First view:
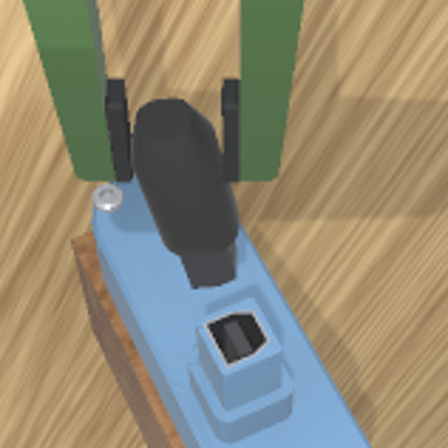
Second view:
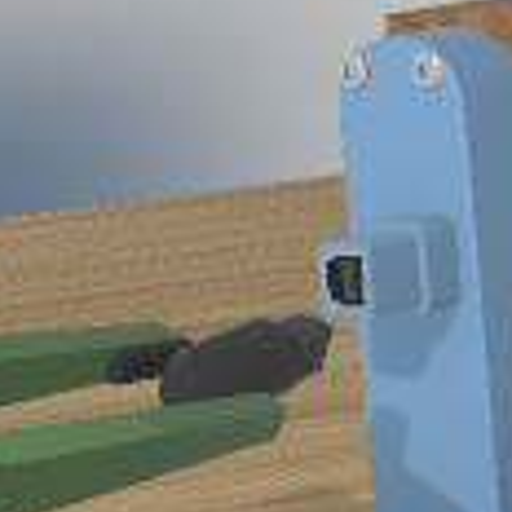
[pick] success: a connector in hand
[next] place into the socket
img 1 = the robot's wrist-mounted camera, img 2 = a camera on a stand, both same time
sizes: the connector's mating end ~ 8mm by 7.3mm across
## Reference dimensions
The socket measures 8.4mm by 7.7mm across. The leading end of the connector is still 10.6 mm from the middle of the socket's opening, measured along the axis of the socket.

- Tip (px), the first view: (215, 266)
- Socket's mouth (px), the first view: (238, 335)
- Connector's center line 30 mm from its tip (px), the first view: (177, 158)
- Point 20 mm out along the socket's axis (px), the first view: (235, 270)
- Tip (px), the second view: (310, 338)
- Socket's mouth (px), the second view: (345, 280)
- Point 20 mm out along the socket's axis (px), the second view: (268, 300)
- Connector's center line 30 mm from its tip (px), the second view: (212, 380)
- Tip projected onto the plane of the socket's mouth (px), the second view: (350, 327)
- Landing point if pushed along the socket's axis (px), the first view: (217, 300)
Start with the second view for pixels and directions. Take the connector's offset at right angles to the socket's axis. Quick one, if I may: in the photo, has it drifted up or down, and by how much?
Down, 7.5 mm
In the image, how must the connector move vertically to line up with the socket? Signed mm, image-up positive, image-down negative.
+7.5 mm
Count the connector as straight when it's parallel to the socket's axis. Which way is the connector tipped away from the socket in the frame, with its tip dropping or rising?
rising
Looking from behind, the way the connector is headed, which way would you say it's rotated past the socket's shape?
Clockwise.
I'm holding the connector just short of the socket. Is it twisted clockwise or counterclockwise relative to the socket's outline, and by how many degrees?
Clockwise, 25 degrees.
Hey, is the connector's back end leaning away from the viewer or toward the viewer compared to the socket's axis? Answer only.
Toward
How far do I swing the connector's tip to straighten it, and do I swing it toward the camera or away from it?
7°, toward the camera
